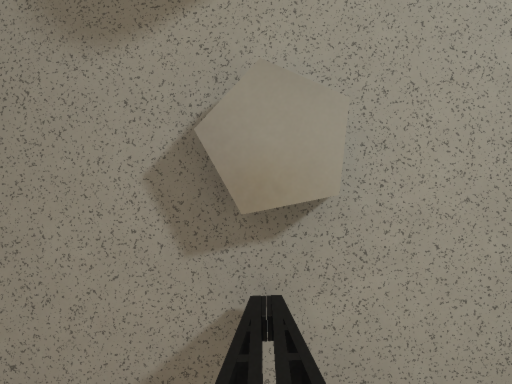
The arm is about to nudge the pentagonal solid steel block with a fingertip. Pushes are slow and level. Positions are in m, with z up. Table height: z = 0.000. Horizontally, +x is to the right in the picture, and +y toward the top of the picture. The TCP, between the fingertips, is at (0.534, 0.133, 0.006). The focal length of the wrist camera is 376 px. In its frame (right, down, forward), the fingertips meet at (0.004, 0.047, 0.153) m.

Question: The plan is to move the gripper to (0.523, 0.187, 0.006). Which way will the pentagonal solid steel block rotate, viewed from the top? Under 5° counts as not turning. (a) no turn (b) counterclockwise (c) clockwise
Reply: c

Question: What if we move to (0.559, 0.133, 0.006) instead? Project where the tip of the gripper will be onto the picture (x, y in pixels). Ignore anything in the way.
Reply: (329, 307)

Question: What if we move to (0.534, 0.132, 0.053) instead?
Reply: (268, 350)

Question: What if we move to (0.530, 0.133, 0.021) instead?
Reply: (257, 317)
